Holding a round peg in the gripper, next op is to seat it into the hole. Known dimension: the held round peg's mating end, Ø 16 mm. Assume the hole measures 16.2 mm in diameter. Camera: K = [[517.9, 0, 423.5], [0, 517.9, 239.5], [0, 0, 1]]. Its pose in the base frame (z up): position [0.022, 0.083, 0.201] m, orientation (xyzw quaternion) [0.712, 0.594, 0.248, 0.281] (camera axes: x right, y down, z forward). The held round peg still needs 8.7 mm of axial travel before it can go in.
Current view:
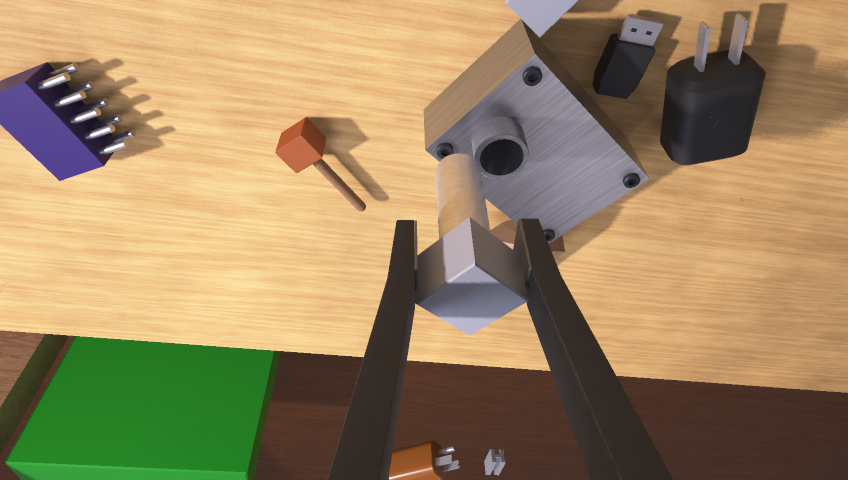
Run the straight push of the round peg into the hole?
Not yet. Move the round peg 16.4 mm to the right and 4.6 mm further from the camera. Then guide it straight in.
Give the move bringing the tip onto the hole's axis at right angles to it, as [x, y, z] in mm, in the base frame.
[4.0, 16.5, 0.0]
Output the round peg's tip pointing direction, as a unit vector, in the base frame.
[0.00, 0.00, -1.00]
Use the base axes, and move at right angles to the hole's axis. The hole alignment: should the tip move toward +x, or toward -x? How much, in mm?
4.0 mm +x
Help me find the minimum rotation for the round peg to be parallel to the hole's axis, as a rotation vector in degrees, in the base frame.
[0, 0, 0]
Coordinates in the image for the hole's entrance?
(501, 157)
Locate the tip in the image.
(457, 170)
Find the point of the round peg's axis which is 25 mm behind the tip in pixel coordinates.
(462, 216)
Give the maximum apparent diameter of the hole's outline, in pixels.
44
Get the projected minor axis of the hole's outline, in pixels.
35
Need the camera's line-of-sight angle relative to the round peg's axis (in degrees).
36.6
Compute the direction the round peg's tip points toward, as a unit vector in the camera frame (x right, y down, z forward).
[-0.02, -0.69, 0.72]
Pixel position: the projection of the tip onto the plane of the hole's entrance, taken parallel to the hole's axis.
(456, 155)
